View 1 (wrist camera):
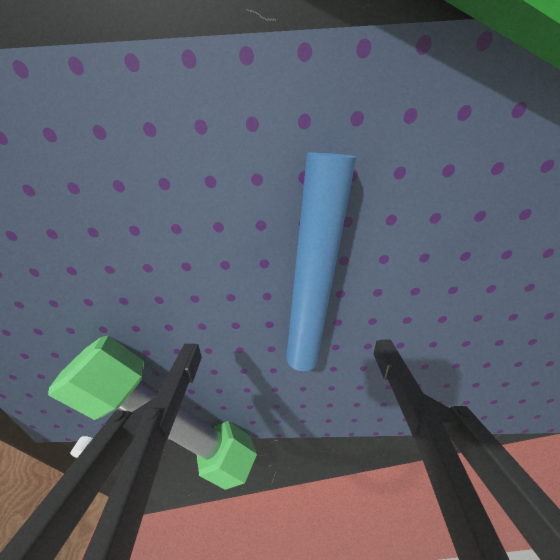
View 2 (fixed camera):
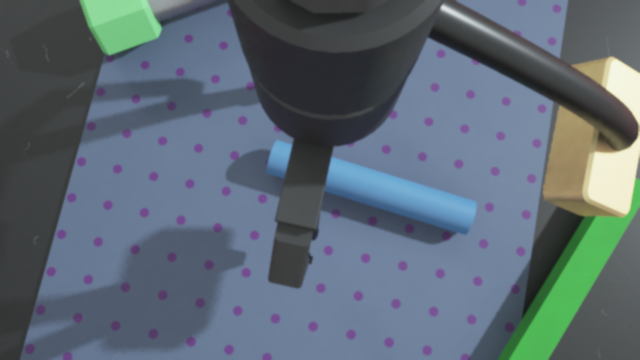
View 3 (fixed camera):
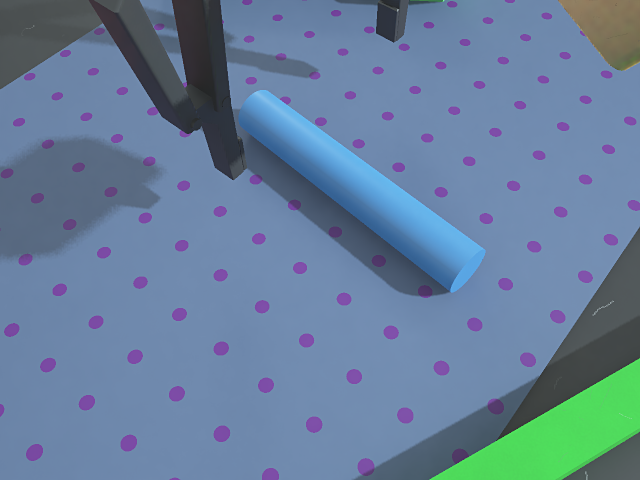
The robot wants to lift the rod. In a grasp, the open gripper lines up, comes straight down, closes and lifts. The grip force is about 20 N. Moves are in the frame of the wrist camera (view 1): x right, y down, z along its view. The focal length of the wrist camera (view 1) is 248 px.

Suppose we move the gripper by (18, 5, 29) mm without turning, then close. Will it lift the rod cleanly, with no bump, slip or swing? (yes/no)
yes
